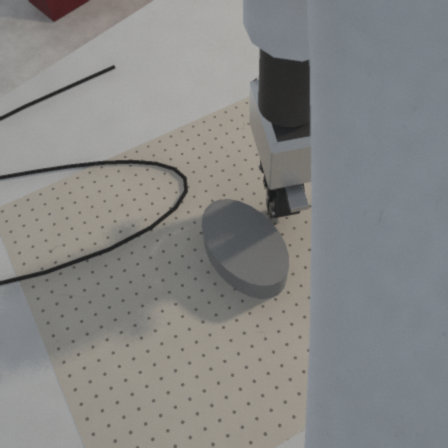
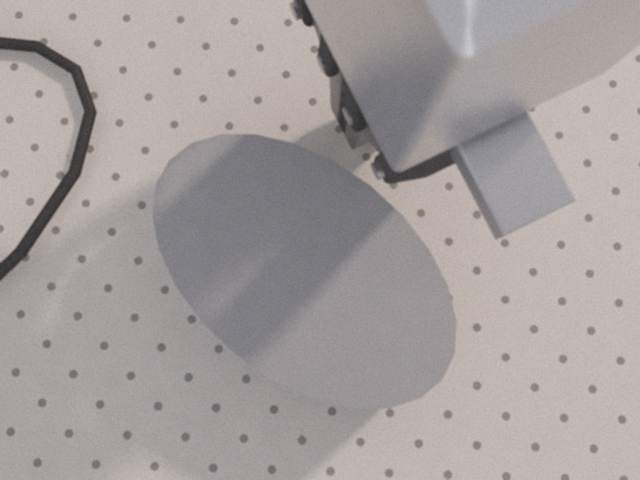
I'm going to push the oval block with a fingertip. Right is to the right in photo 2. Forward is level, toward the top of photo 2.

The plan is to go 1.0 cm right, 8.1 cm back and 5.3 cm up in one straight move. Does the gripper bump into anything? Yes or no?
Yes
